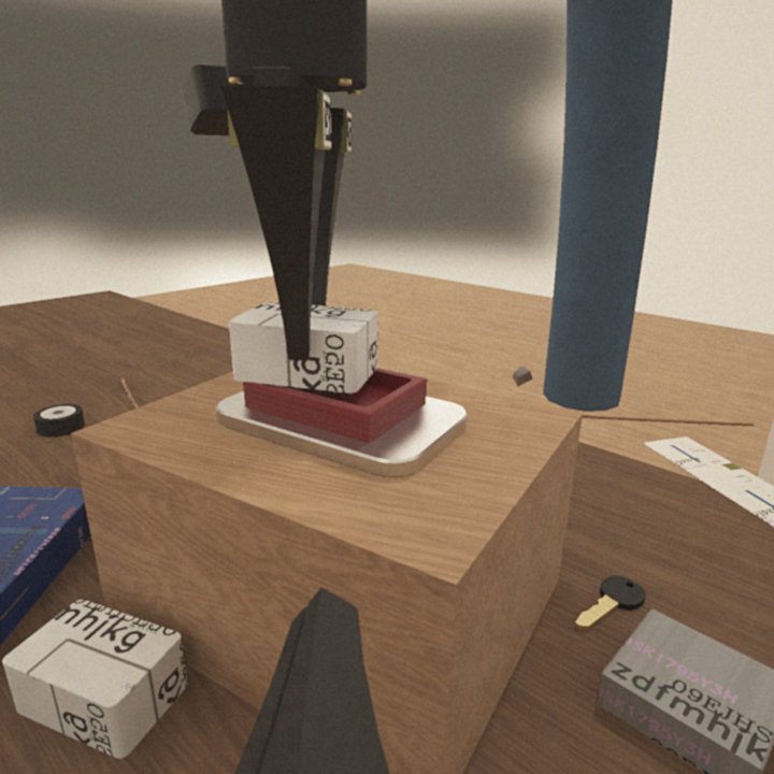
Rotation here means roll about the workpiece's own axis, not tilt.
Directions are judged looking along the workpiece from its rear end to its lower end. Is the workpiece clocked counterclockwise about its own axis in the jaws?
No
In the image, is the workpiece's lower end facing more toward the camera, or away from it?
Away
